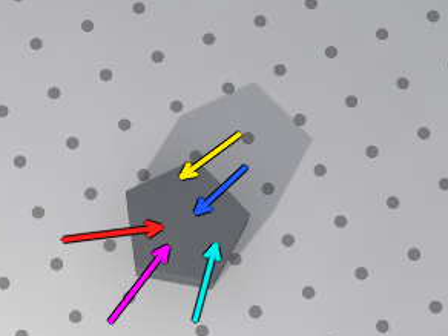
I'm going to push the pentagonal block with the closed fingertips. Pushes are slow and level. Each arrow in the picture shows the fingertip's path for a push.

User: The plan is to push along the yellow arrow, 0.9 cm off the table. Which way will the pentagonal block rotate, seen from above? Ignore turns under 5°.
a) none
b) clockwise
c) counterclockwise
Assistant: c
